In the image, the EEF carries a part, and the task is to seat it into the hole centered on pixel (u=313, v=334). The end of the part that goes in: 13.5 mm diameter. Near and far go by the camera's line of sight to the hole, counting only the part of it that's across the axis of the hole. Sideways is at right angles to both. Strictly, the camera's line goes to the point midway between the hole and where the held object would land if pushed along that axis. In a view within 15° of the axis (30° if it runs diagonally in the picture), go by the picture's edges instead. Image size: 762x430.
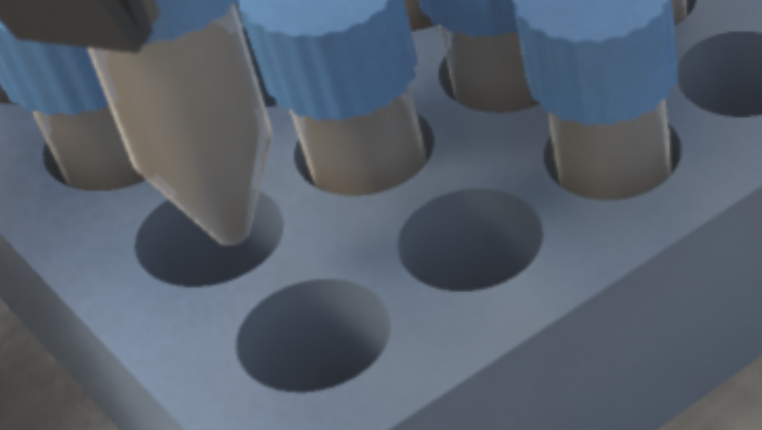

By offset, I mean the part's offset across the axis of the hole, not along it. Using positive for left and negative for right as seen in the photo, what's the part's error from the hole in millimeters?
+4.1 mm
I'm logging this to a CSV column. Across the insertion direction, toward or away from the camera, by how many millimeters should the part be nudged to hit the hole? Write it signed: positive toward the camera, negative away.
7.6
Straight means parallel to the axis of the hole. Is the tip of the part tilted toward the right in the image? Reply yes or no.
no
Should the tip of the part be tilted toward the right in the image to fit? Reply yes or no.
yes
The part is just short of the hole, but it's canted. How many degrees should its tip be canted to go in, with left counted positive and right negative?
-2.0°
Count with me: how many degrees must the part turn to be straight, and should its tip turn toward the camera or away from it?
2.9 degrees, away from the camera.
